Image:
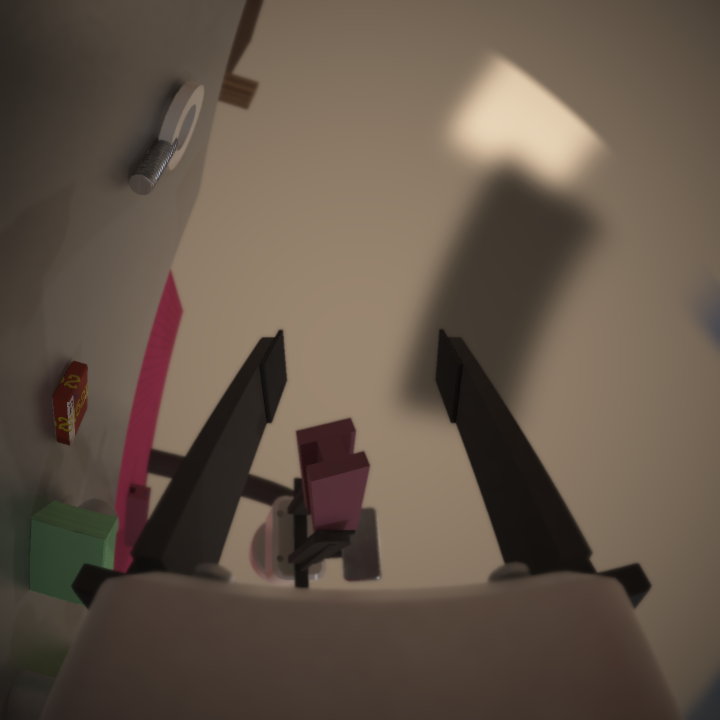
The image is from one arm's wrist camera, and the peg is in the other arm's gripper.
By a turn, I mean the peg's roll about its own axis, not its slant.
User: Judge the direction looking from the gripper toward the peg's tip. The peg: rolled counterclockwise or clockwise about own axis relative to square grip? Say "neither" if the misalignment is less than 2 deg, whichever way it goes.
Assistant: Clockwise

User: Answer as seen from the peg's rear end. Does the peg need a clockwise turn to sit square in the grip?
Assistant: No

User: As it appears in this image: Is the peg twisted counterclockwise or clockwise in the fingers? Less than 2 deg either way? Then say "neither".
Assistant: Counterclockwise
